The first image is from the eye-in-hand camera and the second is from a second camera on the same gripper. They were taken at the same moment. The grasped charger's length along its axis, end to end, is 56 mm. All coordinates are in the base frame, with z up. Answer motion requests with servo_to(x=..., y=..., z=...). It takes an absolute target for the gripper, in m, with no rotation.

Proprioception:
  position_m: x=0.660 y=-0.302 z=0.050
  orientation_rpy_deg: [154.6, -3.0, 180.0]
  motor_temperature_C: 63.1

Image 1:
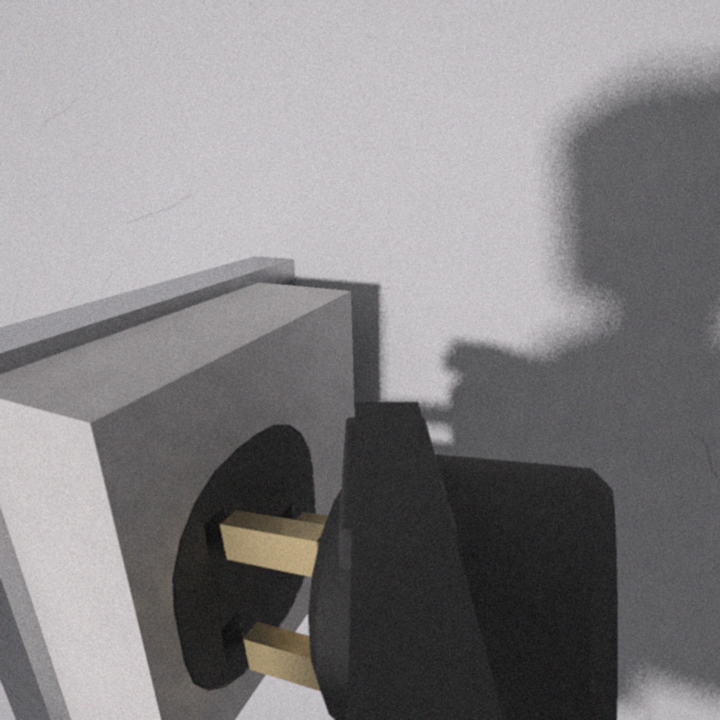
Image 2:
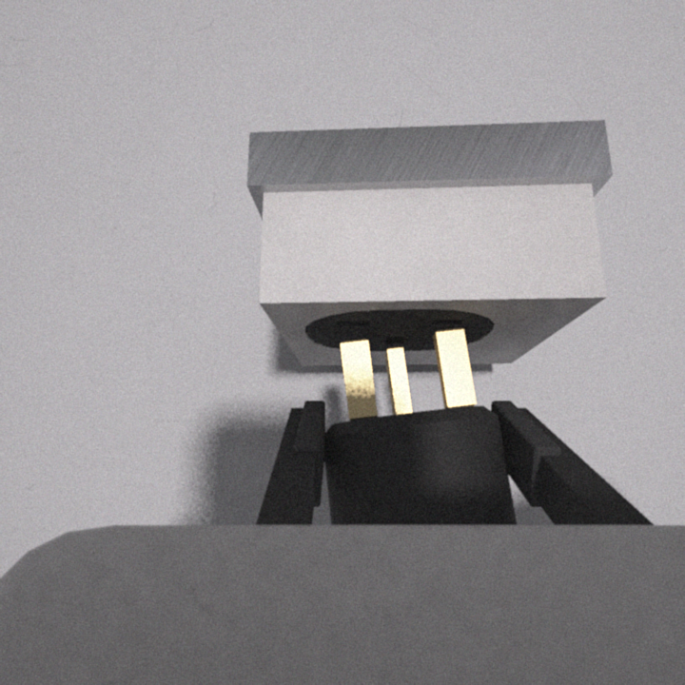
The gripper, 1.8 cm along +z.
servo_to(x=0.660, y=-0.302, z=0.068)
